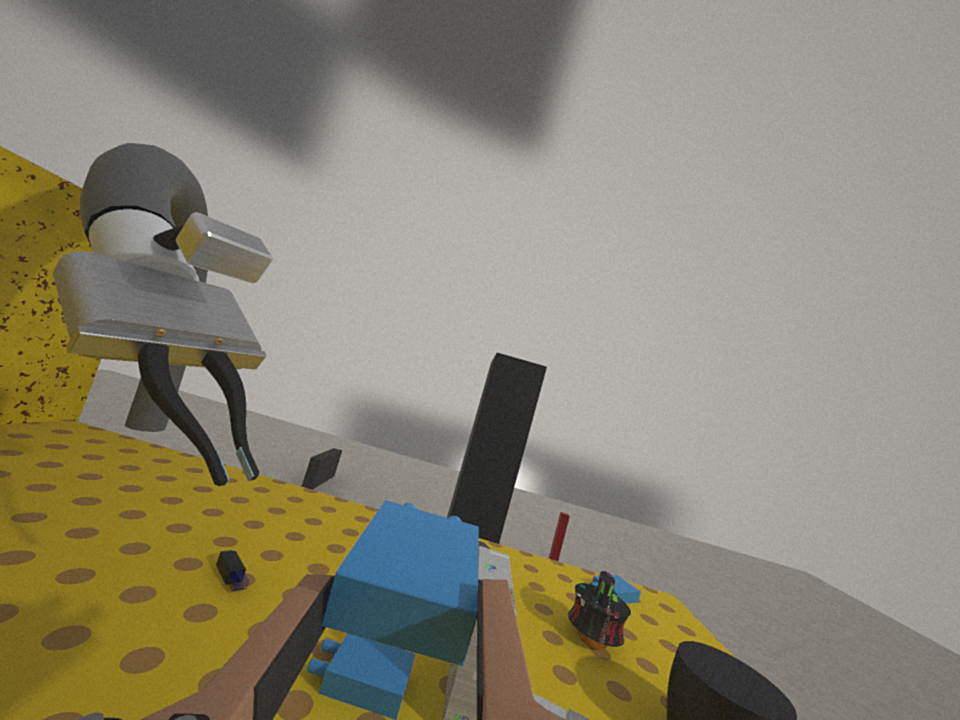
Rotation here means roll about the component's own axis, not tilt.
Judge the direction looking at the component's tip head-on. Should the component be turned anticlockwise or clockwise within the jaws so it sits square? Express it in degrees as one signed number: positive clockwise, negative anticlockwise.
14
